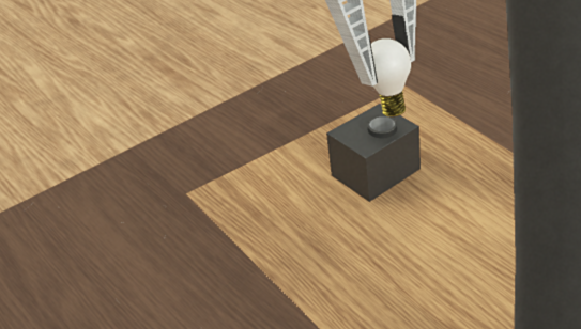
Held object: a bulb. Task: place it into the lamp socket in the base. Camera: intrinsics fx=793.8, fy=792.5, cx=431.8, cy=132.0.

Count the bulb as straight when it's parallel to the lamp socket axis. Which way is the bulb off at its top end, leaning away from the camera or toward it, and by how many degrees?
Away from the camera, 8°
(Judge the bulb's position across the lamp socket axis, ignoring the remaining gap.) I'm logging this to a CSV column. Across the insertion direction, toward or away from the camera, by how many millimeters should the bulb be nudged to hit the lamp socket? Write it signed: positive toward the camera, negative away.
-8
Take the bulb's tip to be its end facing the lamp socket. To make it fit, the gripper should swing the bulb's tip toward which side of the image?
Left
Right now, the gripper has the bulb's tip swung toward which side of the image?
Right
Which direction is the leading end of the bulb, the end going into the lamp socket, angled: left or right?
right
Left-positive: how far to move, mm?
9 mm
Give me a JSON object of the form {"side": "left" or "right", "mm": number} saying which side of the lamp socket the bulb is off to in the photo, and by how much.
{"side": "right", "mm": 9}
